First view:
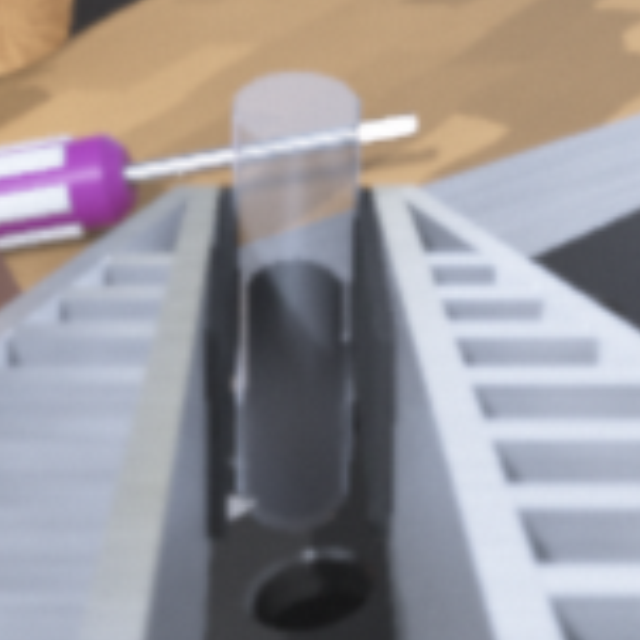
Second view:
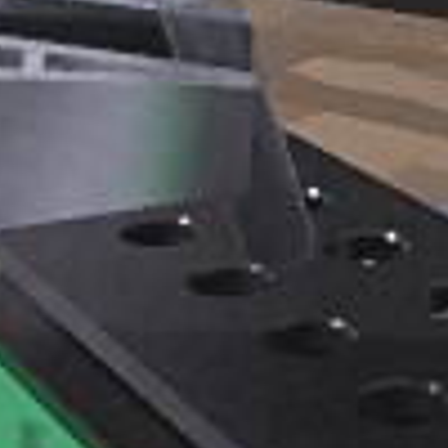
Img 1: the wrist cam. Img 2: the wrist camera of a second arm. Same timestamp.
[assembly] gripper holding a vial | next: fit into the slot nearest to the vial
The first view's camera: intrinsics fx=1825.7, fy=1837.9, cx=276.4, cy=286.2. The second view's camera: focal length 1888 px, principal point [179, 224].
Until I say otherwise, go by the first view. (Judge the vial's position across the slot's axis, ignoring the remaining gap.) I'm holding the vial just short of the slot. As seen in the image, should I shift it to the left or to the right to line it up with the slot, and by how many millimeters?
To the left, 0.7 mm
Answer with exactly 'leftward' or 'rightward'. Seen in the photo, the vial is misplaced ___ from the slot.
rightward
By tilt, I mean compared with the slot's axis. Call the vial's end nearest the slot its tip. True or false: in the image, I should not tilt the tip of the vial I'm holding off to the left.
True
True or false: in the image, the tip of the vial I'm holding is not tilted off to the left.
False
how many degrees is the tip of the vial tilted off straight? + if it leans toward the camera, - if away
-15°
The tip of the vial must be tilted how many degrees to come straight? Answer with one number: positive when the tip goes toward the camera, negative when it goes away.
+15°
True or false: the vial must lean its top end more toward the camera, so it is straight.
False
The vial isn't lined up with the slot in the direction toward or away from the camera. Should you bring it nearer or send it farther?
Farther
